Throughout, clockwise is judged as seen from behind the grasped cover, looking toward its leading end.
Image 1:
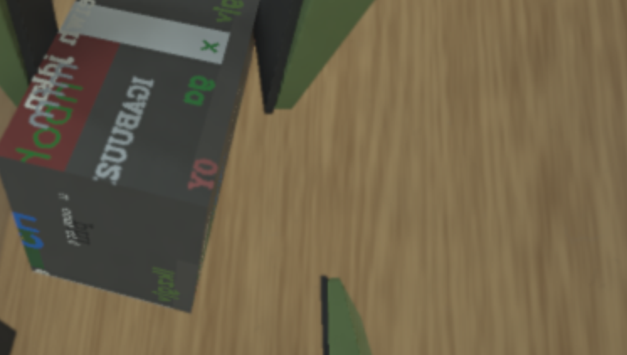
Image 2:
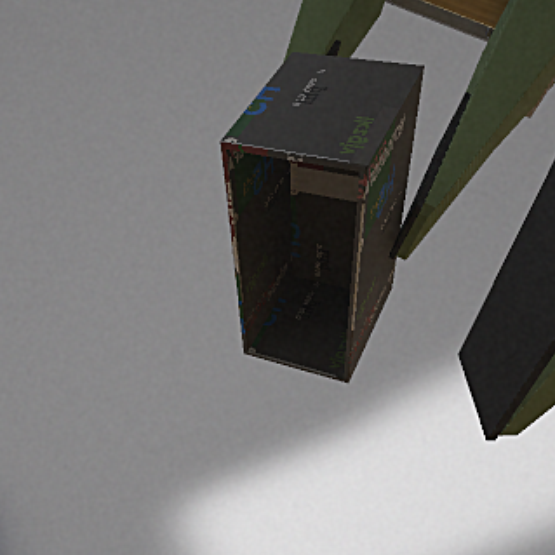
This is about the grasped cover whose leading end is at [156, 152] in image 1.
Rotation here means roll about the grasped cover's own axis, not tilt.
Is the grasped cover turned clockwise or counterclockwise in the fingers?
clockwise
